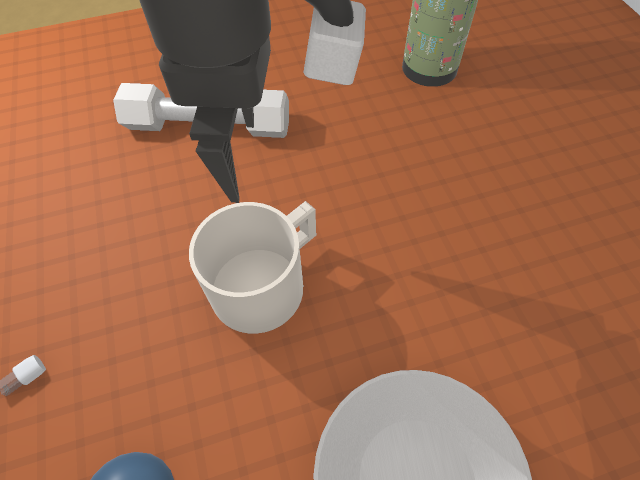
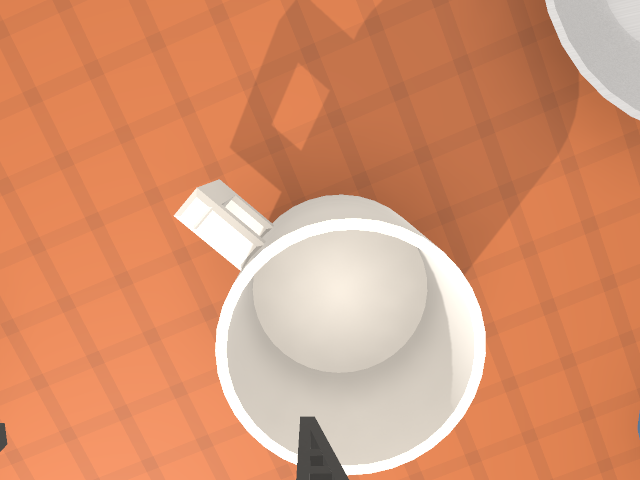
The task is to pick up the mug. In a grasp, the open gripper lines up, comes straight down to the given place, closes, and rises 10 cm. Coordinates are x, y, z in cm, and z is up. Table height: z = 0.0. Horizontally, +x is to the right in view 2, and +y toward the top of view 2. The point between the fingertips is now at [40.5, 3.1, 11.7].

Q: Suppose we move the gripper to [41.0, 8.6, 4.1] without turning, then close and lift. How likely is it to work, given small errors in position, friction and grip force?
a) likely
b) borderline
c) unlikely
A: c

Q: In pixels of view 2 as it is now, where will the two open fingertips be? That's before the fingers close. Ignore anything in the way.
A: [123, 178] and [318, 174]
